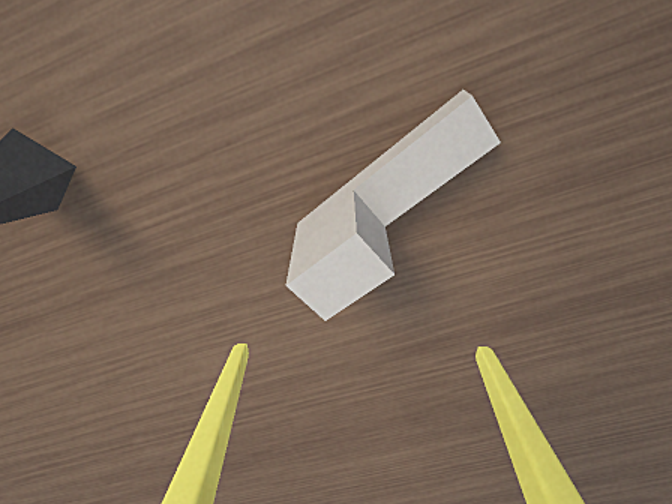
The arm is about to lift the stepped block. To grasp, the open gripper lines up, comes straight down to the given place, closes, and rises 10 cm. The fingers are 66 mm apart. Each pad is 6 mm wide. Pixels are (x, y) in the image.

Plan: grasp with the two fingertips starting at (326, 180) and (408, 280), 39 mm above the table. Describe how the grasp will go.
It's held firmly, and lifts cleanly.
